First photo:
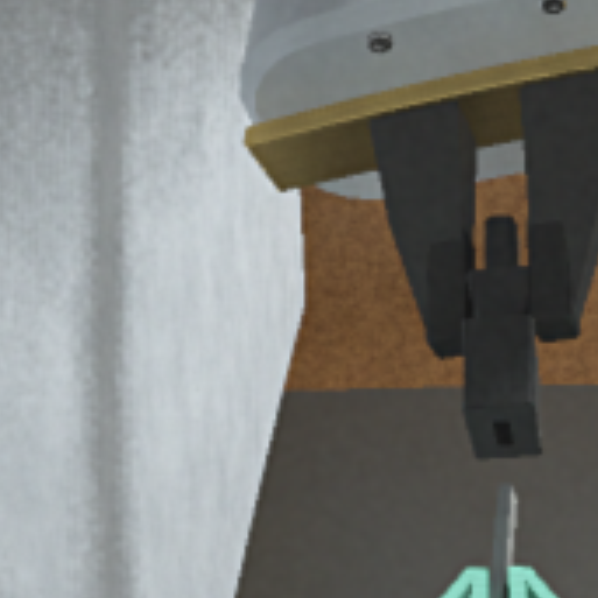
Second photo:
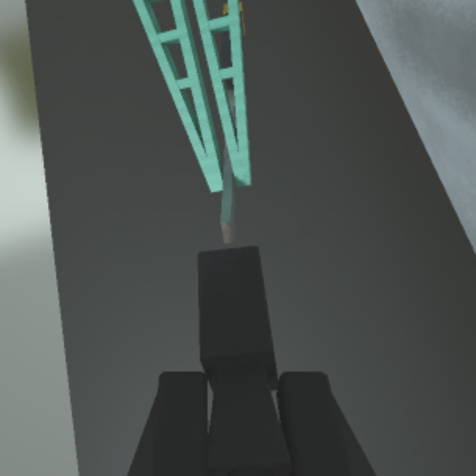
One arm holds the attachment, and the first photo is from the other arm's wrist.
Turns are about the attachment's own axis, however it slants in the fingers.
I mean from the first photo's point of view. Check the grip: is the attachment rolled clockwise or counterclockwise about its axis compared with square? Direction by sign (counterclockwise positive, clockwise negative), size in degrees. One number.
-9

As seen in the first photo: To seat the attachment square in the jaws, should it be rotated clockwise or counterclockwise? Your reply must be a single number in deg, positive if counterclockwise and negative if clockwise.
9

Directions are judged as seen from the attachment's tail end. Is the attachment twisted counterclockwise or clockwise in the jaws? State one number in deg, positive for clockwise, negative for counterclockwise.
-9

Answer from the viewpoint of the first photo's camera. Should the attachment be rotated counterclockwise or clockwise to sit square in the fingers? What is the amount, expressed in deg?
9 deg counterclockwise
